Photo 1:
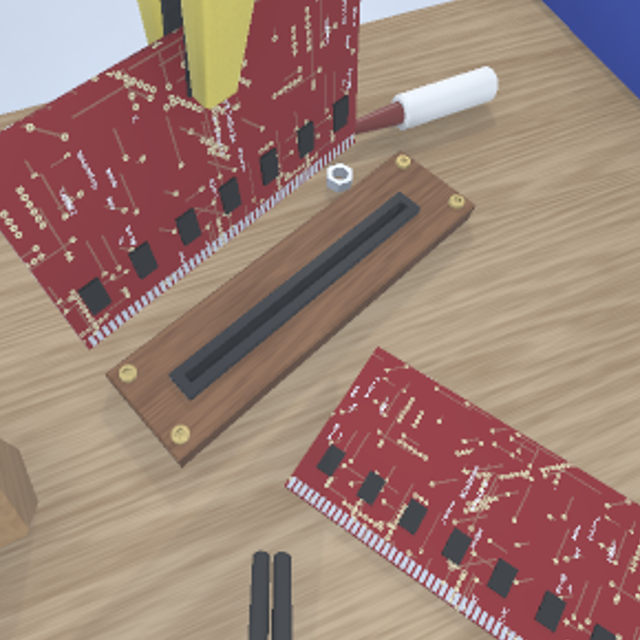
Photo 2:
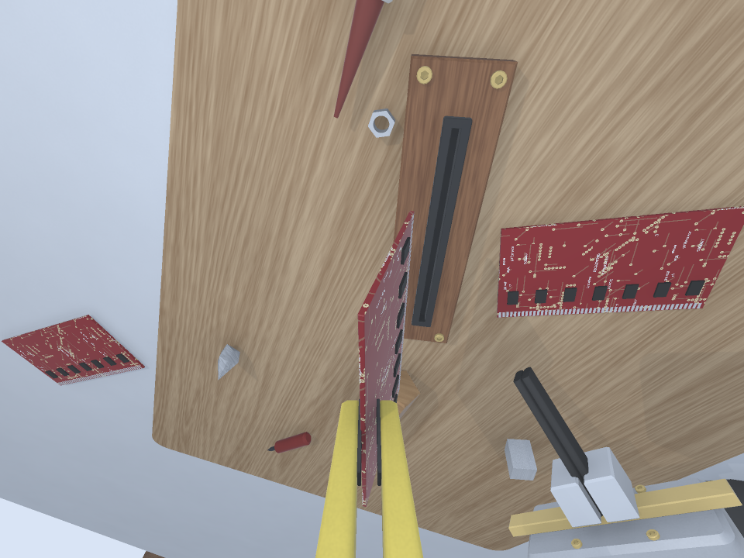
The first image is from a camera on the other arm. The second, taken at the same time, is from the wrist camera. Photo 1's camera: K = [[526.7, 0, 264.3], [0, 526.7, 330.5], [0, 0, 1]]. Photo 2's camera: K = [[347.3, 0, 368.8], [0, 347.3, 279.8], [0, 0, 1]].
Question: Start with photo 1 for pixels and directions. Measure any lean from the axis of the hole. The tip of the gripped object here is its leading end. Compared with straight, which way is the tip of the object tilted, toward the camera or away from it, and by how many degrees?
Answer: Toward the camera, 7.2°
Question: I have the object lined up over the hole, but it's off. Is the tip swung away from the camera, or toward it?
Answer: Toward the camera.
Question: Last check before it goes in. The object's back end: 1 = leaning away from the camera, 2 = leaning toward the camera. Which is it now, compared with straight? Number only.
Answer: 1
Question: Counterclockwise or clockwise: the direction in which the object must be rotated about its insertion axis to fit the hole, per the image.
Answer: clockwise
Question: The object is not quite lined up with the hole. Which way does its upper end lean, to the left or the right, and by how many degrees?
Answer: To the left, 7.3°
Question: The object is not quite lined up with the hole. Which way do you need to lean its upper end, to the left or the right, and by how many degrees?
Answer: To the right, 7.3°
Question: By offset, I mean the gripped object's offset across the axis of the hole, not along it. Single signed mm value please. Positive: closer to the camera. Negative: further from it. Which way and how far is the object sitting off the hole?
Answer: 5.2
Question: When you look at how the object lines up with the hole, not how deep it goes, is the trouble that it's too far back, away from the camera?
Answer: No
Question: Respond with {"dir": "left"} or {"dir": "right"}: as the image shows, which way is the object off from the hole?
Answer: {"dir": "left"}
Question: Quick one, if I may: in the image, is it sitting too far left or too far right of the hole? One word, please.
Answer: left
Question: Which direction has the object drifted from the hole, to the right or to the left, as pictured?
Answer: It has drifted to the left.
